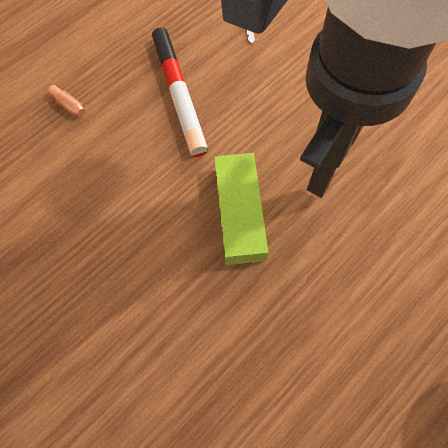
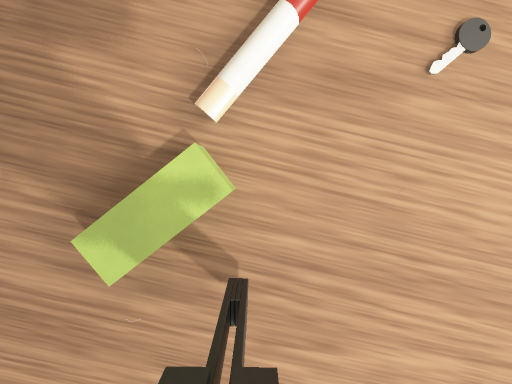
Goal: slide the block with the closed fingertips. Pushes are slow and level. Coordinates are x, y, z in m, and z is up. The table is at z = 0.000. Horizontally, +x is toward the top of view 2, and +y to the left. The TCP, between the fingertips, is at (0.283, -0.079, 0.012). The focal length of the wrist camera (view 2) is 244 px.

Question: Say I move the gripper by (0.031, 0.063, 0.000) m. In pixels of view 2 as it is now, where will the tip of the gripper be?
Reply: (131, 238)

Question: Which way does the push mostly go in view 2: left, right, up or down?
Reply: left

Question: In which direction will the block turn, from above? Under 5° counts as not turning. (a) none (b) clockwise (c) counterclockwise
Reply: b
